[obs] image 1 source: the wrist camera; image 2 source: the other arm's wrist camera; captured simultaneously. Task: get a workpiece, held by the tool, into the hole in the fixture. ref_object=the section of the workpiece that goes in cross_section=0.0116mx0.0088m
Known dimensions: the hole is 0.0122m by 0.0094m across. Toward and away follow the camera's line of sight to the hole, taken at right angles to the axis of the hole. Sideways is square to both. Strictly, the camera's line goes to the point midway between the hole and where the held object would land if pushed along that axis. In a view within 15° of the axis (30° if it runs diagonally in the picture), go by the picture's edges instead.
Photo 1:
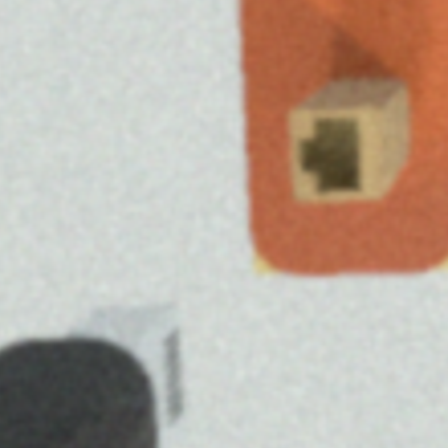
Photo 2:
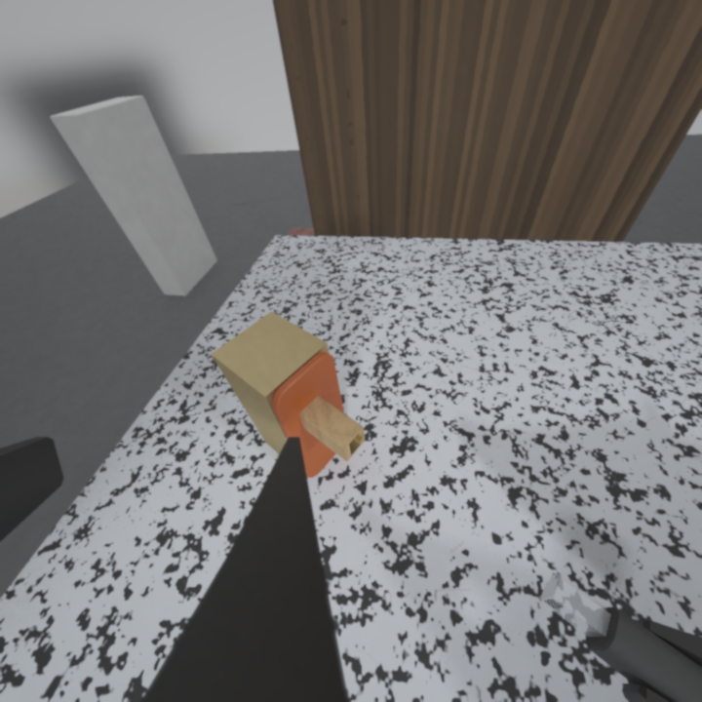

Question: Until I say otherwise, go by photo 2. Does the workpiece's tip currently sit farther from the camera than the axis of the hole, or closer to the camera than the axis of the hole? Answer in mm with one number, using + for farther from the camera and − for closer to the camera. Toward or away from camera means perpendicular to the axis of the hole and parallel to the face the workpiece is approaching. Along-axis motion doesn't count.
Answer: 0.2
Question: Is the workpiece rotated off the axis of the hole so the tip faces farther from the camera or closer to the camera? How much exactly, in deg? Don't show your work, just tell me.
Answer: 0 deg
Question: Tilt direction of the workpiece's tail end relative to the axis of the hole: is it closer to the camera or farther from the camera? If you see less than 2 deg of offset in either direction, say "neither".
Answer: neither
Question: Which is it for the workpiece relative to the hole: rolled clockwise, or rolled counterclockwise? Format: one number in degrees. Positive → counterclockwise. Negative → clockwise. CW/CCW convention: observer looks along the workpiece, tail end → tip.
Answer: 0
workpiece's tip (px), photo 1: [142, 367]
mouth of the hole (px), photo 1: [337, 155]
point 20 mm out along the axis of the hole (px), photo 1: [309, 185]
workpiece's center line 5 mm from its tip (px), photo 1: [121, 391]
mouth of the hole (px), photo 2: [354, 444]
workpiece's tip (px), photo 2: [549, 588]
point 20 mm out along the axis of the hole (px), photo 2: [389, 470]
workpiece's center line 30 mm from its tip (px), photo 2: [658, 670]
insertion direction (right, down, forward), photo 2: [-0.77, -0.42, 0.48]
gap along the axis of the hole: 86.2 mm
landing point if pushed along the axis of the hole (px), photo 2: [354, 444]
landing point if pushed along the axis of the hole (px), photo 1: [338, 153]
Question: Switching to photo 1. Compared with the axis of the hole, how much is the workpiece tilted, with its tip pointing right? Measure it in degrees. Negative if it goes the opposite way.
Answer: 0
